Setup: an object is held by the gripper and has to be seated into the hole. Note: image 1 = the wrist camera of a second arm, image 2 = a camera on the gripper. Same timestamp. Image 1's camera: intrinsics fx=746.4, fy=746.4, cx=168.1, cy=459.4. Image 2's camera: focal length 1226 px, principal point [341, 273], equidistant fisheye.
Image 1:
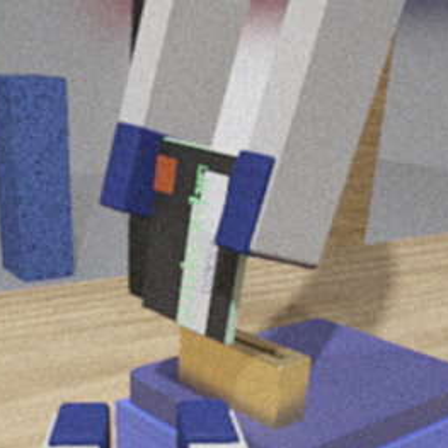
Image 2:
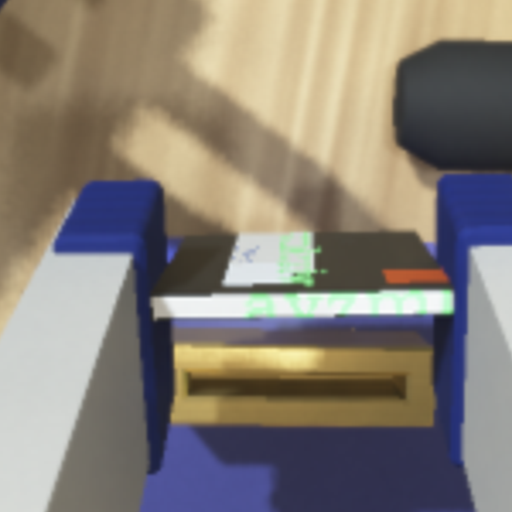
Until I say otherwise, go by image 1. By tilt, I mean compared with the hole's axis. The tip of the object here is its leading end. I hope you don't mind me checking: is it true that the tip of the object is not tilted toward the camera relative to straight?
No

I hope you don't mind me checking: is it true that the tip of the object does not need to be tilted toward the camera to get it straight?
Yes

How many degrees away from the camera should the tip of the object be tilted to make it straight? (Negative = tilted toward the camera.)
2°

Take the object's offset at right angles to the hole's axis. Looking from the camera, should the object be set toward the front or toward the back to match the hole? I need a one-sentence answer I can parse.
It should be set toward the back.

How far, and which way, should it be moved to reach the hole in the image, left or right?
11.8 mm right

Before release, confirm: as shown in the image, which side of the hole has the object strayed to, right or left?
Left

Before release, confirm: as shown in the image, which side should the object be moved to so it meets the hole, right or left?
Right

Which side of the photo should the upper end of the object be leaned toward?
The left.

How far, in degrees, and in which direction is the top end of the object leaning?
6° to the right

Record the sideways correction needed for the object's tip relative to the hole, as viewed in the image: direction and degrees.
Right, 6°
